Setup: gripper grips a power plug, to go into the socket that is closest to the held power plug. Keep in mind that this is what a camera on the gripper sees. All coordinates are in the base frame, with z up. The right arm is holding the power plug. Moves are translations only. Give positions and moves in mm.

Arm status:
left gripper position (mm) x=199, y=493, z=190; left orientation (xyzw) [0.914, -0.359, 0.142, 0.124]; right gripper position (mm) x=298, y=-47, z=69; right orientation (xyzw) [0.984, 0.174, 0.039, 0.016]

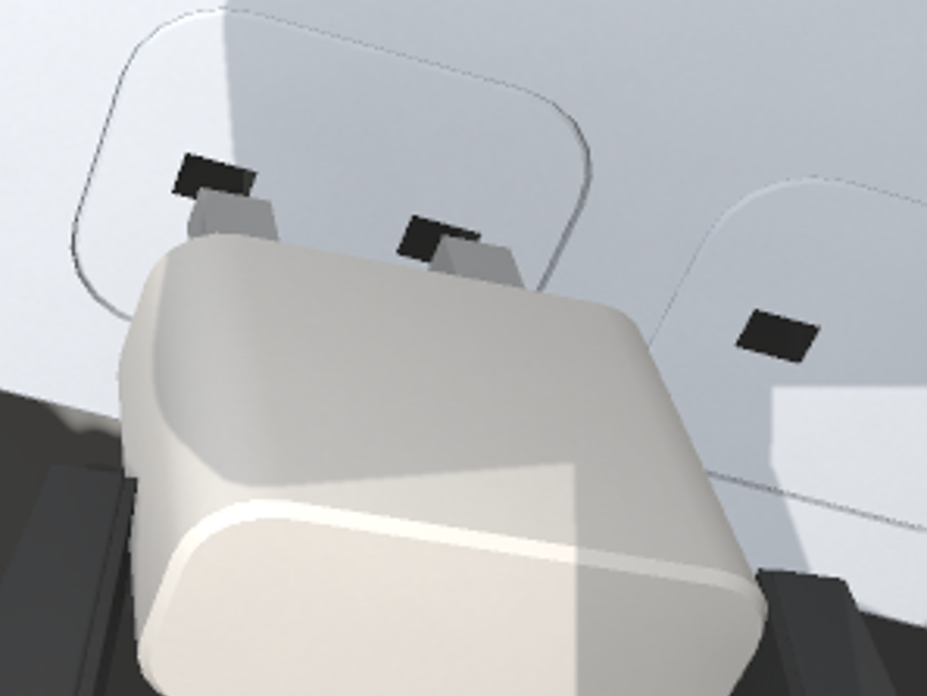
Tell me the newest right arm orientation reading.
[0.984, 0.174, 0.039, 0.016]
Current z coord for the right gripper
69 mm
